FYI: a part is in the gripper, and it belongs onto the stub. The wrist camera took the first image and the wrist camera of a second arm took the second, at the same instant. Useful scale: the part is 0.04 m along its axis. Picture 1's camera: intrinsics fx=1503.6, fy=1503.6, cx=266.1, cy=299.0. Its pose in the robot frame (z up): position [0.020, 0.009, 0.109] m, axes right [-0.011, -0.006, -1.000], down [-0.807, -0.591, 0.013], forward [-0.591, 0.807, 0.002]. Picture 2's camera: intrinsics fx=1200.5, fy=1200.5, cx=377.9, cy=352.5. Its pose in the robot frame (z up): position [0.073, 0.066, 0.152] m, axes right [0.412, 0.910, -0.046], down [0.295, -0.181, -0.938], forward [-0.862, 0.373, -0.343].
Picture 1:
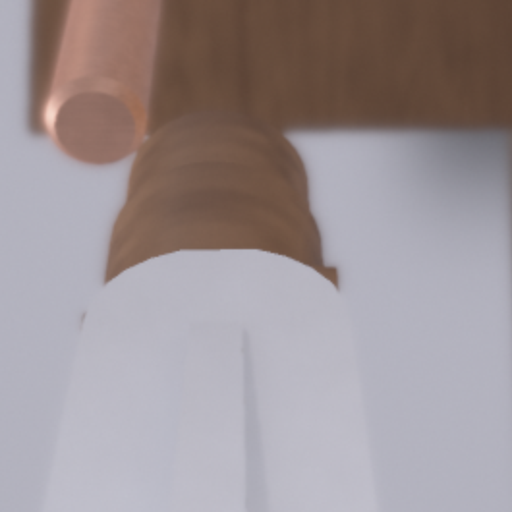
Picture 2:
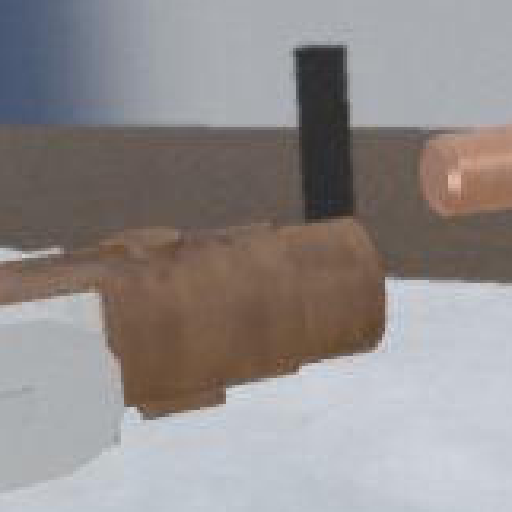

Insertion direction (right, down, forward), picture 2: [0.91, -0.18, 0.37]
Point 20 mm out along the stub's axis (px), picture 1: (72, 255)
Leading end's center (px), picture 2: (359, 284)
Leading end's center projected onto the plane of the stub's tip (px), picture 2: (435, 271)
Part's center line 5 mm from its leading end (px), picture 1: (217, 220)
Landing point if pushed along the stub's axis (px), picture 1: (220, 130)
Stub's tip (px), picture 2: (434, 177)
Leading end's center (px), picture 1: (218, 187)
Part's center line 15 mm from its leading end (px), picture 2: (231, 307)
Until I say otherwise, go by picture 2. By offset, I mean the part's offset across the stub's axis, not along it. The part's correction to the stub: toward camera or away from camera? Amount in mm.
Toward camera, 3.5 mm.
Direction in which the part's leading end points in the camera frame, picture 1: [-0.01, -0.59, 0.81]
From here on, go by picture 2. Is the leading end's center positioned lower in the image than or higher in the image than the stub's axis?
Lower
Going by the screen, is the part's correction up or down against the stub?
The correction is up on the screen.
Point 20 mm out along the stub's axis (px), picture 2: (264, 201)
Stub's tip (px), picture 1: (95, 127)
